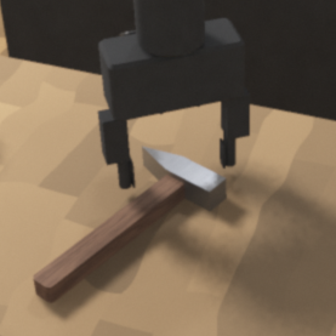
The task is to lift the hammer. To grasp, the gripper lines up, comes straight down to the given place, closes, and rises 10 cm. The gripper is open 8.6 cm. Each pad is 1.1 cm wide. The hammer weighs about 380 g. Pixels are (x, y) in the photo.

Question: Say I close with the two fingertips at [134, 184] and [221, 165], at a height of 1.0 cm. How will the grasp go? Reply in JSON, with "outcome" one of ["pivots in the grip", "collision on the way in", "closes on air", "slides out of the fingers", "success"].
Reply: {"outcome": "success"}
